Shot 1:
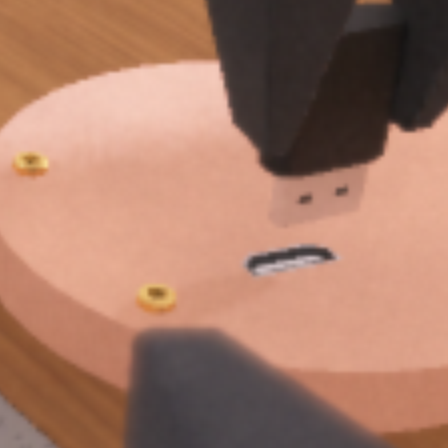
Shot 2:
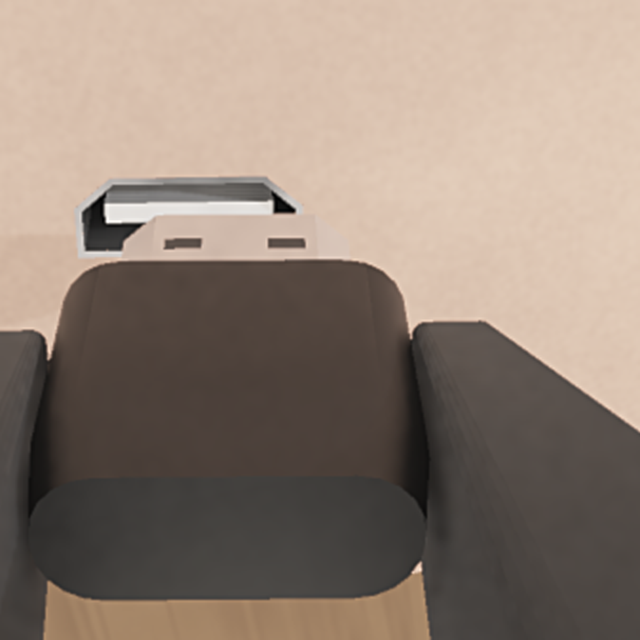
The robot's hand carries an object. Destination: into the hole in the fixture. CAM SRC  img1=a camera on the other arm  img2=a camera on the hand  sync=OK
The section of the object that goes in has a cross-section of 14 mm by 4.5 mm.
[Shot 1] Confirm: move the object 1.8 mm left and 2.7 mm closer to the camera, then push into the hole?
Yes. It's already straight, so go ahead.
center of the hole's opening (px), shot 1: (288, 259)
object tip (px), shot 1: (310, 213)
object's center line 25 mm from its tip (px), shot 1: (340, 54)
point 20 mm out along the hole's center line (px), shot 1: (313, 135)
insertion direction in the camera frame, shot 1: [-0.05, 0.78, 0.63]
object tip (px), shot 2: (236, 245)
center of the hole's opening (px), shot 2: (189, 217)
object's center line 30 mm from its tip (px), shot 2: (227, 539)
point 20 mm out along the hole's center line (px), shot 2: (185, 368)
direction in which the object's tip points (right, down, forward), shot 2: [-0.02, -0.57, 0.82]
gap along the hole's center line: 6.6 mm
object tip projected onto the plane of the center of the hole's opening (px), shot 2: (234, 202)
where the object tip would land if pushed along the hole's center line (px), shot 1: (302, 252)
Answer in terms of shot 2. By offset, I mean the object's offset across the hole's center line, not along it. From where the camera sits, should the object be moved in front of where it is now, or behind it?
behind
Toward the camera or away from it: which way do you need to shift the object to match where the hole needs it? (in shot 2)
Away
